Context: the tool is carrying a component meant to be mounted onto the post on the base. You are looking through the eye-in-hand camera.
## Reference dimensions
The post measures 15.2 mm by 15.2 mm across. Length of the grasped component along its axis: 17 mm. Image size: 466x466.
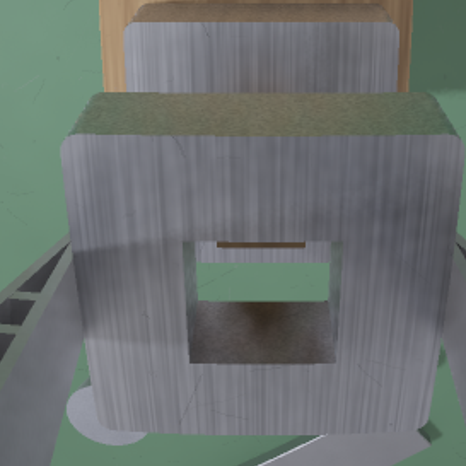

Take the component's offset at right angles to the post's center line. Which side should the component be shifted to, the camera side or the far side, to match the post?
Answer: The camera side, 2 mm.
